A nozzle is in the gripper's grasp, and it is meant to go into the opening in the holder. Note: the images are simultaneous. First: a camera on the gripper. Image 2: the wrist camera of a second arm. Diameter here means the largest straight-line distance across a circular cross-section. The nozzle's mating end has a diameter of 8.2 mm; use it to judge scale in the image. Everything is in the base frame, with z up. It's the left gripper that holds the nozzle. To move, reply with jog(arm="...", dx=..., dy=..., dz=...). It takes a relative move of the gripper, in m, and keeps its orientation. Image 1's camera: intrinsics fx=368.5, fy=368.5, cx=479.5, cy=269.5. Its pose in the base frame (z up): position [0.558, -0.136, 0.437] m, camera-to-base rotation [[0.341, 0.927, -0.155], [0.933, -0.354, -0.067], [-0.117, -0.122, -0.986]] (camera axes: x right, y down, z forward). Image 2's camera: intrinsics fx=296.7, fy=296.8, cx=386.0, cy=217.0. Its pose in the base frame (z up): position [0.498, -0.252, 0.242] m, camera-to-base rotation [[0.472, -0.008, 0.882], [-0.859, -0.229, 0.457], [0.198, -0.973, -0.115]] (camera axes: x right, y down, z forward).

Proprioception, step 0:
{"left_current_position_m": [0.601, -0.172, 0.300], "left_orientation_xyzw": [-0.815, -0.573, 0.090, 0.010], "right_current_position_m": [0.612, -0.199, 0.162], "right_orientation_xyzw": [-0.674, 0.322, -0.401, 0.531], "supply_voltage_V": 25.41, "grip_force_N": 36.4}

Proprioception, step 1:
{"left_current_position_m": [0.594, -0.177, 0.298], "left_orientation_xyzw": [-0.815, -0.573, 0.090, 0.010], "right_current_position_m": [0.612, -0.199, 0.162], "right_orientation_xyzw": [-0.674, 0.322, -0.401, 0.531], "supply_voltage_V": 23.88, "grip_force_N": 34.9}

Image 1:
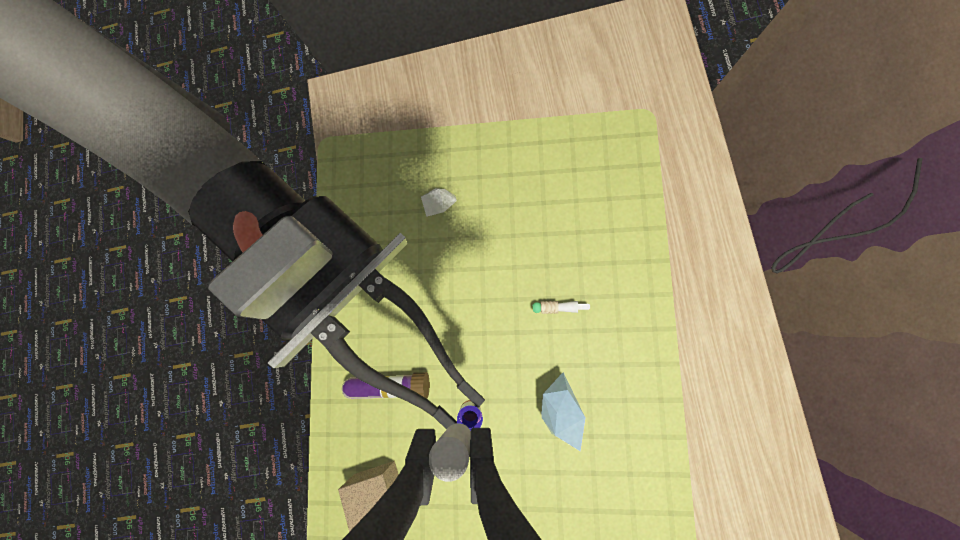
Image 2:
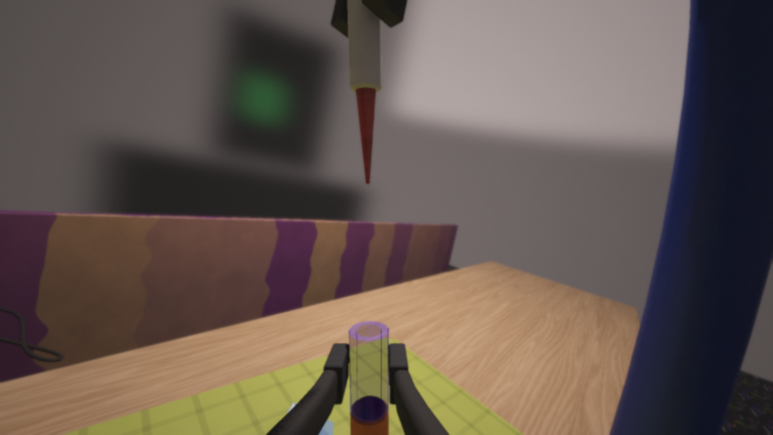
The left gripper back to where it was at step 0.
jog(arm="left", dx=0.007, dy=0.005, dz=0.002)

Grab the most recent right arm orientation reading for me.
[-0.674, 0.322, -0.401, 0.531]
